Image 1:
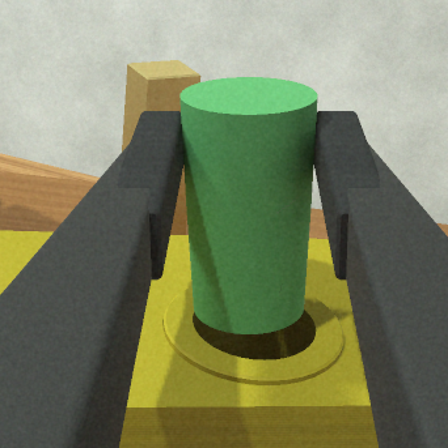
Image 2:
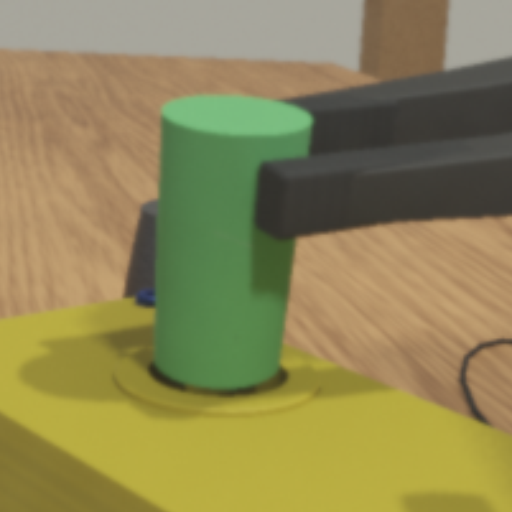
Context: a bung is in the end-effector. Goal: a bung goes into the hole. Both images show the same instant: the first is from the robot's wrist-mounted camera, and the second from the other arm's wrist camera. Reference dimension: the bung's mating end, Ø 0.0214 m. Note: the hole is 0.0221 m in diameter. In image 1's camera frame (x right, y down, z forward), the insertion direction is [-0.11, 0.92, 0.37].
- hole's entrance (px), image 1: x=254, y=322
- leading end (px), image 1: x=248, y=305
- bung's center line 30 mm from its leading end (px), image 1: x=248, y=147
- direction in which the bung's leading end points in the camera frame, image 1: [0.00, 0.95, 0.31]
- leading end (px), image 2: x=217, y=358
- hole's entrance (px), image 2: x=218, y=371
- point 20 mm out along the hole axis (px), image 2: x=227, y=245
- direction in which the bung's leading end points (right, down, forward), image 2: [-0.09, 0.98, 0.15]
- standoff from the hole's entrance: 2.6 mm
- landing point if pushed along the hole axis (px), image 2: x=215, y=375
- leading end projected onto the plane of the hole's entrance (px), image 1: x=247, y=318
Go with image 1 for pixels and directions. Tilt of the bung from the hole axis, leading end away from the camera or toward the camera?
toward
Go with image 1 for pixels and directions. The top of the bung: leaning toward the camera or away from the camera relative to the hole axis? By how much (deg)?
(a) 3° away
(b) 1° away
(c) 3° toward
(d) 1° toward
a
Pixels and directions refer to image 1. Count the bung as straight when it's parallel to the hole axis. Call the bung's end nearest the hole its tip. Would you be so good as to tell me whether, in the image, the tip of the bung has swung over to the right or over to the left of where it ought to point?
It has swung 6° over to the right.
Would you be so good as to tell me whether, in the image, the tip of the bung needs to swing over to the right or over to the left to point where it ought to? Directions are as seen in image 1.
It needs to swing 6° over to the left.
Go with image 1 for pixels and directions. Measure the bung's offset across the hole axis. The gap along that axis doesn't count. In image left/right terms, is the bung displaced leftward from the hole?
Yes
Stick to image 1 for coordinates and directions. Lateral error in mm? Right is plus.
-1.4 mm
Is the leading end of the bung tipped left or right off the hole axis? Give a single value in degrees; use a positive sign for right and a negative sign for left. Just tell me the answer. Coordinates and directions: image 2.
-1
